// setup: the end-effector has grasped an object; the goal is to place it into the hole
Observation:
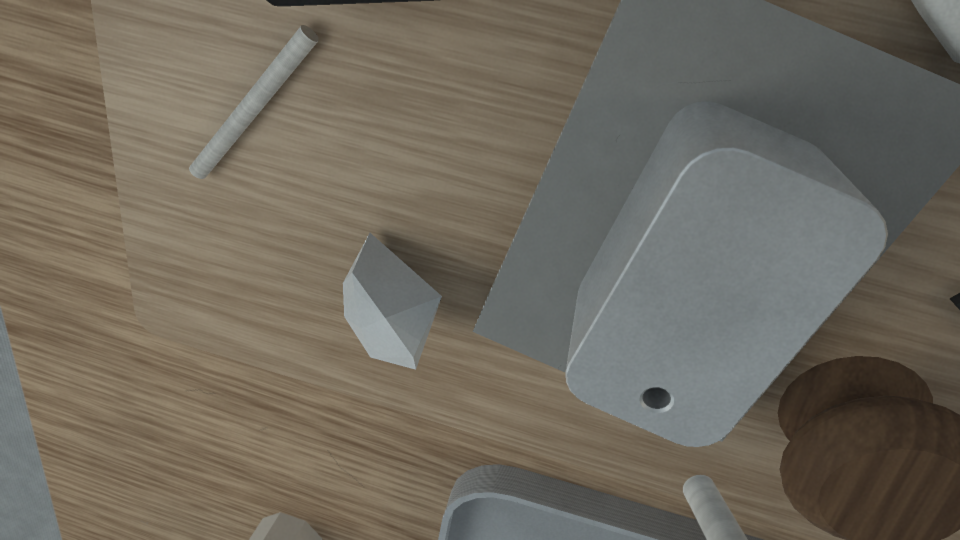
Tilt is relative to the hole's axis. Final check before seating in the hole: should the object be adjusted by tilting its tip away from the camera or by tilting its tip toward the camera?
It should be adjusted by tilting its tip 8.1° toward the camera.
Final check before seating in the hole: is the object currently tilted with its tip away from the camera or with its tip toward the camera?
It is tilted with its tip 8.1° away from the camera.
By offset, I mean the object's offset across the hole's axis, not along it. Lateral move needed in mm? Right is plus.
-6.2 mm
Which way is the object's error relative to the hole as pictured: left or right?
Right
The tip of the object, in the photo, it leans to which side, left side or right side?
left
